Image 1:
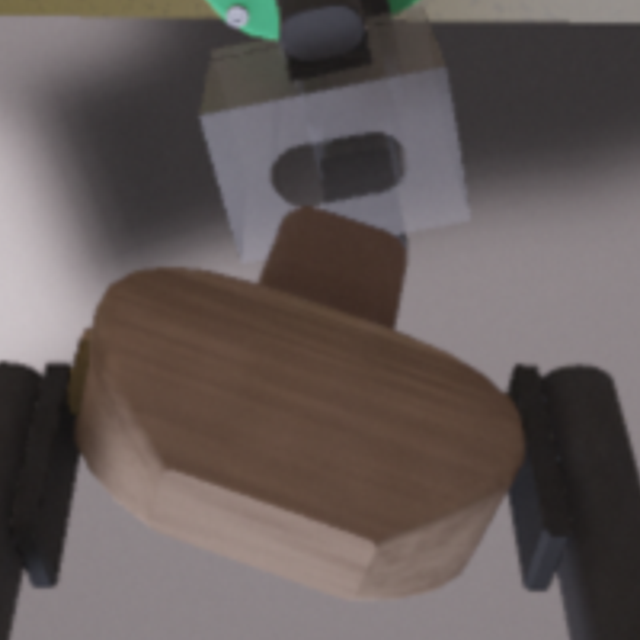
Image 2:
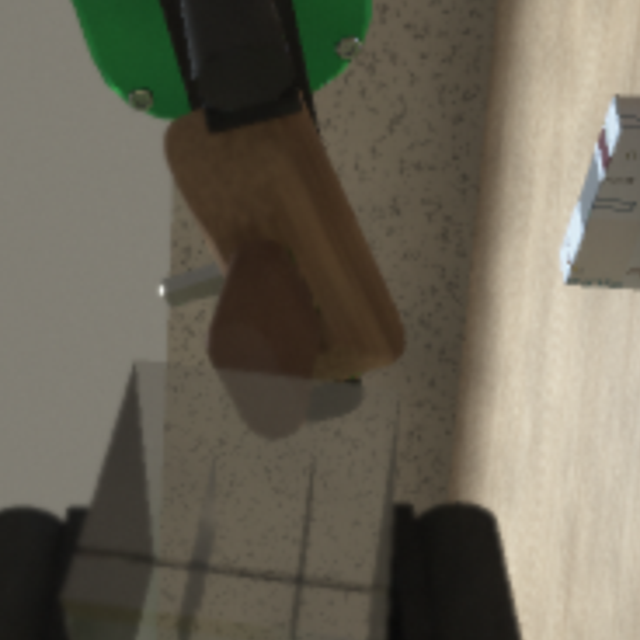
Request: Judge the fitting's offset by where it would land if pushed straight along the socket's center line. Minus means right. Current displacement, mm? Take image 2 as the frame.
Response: 3 mm
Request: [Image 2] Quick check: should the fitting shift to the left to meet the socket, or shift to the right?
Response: It should shift to the right.
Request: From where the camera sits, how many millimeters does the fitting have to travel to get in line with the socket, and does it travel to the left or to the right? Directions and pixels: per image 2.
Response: 3 mm, to the right
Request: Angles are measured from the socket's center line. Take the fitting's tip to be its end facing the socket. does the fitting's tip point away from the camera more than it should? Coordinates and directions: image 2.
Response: no
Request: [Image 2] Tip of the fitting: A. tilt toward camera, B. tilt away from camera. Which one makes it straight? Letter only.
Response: B
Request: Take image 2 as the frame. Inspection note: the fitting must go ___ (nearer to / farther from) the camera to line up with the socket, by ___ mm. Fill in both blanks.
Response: Nearer to, 1 mm
